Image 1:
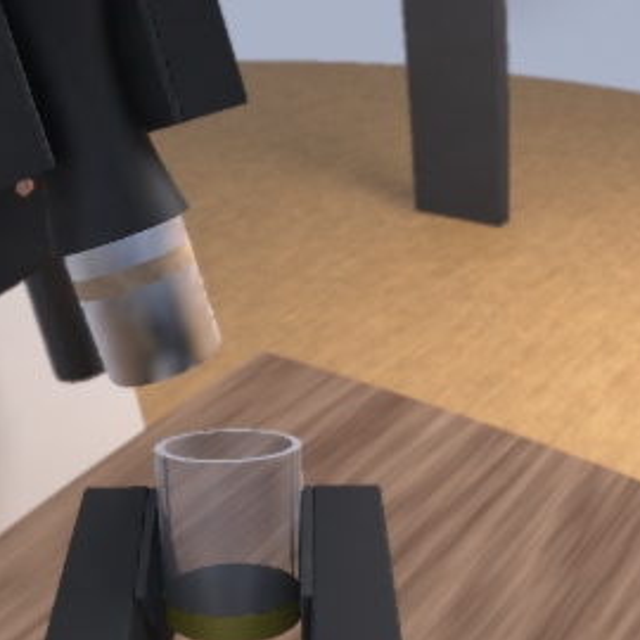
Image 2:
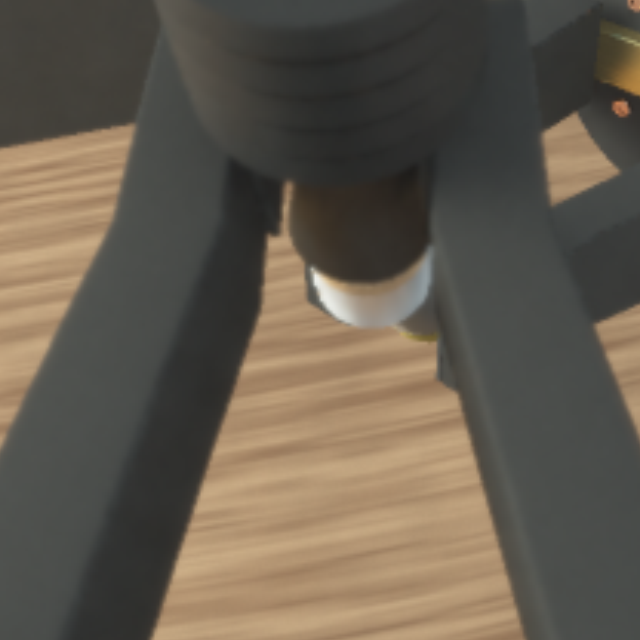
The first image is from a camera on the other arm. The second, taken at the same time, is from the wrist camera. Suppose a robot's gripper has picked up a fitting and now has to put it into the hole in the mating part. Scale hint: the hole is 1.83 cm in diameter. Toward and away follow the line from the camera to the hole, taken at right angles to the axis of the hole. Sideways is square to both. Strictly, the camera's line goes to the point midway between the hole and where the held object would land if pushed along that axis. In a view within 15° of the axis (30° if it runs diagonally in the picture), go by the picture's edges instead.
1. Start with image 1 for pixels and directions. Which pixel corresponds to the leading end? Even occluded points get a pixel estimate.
(166, 361)
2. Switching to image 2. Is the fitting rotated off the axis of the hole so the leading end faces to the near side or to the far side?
Far side
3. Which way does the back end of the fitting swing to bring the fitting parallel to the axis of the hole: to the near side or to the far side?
Far side
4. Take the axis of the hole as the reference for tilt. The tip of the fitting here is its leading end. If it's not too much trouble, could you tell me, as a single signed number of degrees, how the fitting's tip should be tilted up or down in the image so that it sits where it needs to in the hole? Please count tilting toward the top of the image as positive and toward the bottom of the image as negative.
+15°
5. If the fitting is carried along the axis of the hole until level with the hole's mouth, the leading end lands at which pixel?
(400, 299)
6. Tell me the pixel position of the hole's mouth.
(379, 237)
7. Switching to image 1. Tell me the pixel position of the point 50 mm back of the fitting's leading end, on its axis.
(55, 39)
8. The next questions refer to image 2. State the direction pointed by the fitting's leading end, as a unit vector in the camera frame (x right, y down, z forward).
[-0.01, 0.54, 0.84]
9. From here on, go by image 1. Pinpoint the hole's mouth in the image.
(227, 444)
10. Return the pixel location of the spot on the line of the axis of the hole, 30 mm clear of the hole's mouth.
(223, 230)
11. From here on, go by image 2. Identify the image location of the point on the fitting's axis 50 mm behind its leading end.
(343, 97)
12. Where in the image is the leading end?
(373, 276)
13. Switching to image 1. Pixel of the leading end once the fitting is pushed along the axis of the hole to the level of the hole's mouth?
(169, 434)
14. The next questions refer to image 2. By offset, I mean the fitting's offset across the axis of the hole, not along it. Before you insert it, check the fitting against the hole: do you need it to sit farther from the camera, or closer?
Farther
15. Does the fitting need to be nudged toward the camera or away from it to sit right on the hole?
Away from it
